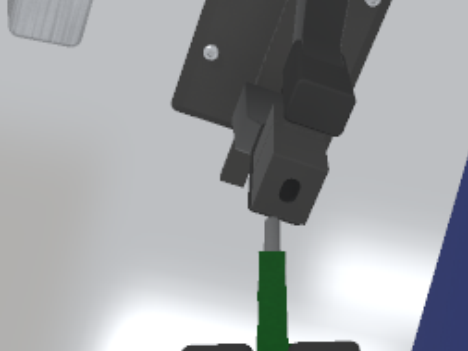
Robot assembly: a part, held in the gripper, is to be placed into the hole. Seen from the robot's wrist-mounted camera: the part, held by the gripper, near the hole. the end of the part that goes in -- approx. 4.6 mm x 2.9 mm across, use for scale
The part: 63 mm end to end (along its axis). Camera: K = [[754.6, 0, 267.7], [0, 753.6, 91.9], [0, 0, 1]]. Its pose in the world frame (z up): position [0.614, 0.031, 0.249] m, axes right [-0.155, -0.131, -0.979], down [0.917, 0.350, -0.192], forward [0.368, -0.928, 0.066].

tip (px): (272, 226)
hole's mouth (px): (289, 190)
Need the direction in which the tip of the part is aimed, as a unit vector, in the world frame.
[-0.01, -0.99, 0.13]
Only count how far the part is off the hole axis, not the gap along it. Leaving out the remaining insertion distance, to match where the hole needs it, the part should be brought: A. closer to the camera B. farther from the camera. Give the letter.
A
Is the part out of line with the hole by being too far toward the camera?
No
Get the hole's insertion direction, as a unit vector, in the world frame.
[0.00, -0.99, 0.13]
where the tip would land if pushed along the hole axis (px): (272, 218)
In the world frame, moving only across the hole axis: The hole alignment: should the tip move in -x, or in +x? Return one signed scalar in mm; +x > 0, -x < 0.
-6.3
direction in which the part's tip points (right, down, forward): [0.00, -0.38, 0.92]
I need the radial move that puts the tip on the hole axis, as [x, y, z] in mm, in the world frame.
[-6.3, -0.3, -2.2]
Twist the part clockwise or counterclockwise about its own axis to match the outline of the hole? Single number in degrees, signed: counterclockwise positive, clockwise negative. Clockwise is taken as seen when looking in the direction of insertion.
-21
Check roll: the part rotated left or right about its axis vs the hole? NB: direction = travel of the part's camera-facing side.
left
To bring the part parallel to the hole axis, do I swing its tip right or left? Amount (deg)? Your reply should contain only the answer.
0 degrees
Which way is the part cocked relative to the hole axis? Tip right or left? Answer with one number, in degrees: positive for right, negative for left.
0
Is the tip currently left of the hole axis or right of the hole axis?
left
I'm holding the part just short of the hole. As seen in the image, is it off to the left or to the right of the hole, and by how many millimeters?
To the left, 3.3 mm
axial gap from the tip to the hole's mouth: 2.9 mm
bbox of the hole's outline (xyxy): [278, 178, 300, 202]
